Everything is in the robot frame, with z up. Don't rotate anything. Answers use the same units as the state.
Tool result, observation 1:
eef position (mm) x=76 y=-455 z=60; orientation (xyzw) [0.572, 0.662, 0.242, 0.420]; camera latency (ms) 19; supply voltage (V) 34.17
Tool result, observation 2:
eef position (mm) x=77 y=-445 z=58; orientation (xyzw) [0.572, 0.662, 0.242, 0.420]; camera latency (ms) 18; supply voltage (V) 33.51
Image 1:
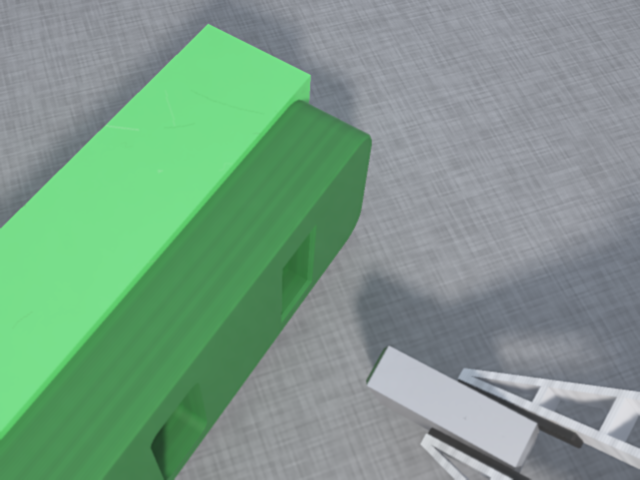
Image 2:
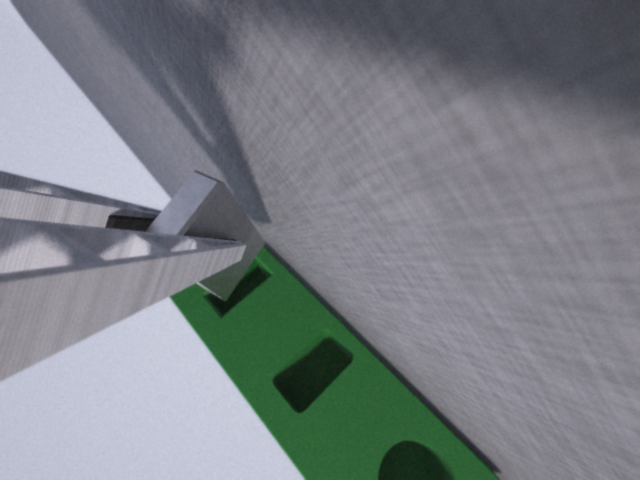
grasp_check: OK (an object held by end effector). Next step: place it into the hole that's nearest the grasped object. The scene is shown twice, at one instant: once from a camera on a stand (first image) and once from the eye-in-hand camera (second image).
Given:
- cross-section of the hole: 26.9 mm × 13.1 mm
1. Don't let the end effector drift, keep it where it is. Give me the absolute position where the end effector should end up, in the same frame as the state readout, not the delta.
x=77 y=-445 z=58

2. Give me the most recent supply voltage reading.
33.51 V
